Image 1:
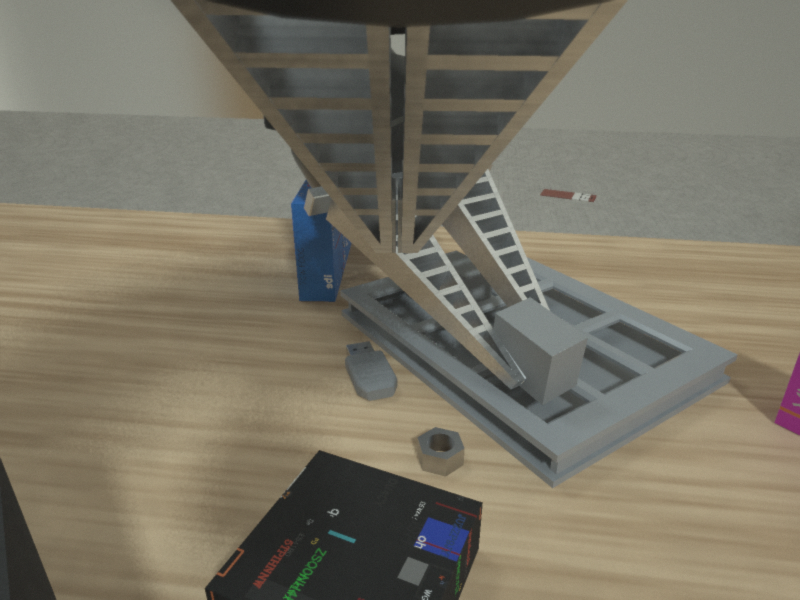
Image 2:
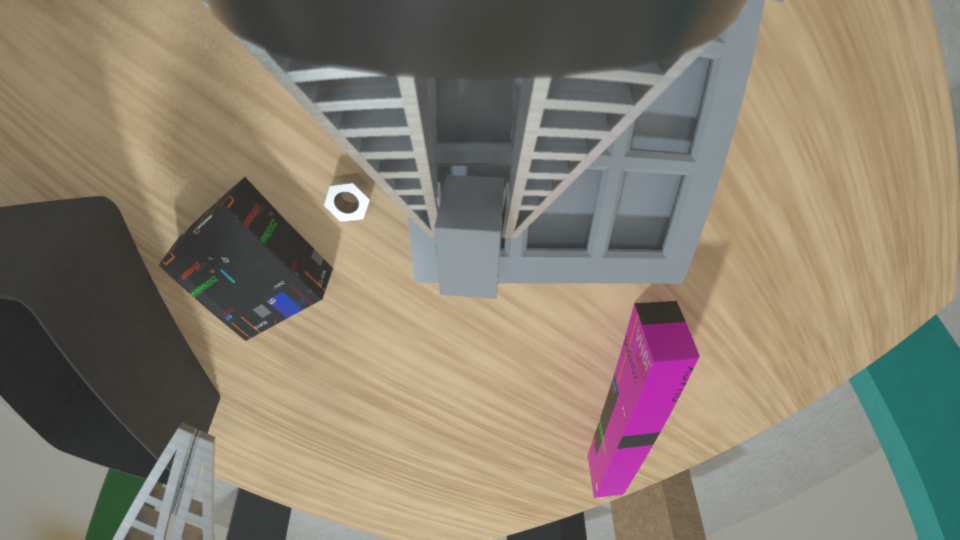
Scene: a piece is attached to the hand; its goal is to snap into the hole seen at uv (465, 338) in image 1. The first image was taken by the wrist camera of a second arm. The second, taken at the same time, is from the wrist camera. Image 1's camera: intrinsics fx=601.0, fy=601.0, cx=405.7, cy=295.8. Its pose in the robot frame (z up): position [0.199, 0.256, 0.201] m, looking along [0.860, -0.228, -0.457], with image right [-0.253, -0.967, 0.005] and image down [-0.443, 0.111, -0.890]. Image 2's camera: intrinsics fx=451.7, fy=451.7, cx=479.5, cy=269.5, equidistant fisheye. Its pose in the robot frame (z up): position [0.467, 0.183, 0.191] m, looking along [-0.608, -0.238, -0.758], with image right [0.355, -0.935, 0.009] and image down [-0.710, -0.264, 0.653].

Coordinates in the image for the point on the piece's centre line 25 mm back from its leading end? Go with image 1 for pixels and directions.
(540, 326)
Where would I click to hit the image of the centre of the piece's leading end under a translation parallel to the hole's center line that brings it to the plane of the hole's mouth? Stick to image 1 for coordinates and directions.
(530, 381)
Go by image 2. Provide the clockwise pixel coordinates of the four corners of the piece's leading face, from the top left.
(446, 174), (504, 177), (500, 244), (449, 241)
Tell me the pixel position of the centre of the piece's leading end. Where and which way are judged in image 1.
(531, 373)
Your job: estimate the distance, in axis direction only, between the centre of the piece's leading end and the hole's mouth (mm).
4 mm
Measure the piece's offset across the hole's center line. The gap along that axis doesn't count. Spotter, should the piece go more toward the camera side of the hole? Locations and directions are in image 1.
No
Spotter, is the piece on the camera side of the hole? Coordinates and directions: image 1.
Yes
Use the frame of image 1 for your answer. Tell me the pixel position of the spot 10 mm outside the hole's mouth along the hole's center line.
(466, 320)
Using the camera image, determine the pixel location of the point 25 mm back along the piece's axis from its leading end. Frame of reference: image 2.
(468, 264)
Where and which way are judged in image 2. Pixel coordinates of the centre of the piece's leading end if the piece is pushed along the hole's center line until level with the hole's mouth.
(475, 205)
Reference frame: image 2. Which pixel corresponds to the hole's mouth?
(474, 93)
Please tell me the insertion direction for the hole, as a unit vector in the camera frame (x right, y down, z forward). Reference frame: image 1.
[-0.01, 0.89, 0.46]
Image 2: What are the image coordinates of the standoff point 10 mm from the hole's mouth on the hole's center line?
(474, 104)
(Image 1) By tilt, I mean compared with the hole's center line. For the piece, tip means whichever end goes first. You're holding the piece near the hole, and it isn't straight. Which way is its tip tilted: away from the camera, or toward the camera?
away
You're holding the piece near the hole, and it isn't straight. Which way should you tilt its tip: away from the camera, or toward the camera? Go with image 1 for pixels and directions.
toward
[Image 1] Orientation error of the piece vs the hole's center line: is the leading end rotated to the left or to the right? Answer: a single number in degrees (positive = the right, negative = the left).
-2
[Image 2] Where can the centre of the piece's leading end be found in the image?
(475, 211)
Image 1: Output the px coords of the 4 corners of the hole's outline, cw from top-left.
(421, 329), (461, 315), (512, 348), (470, 365)
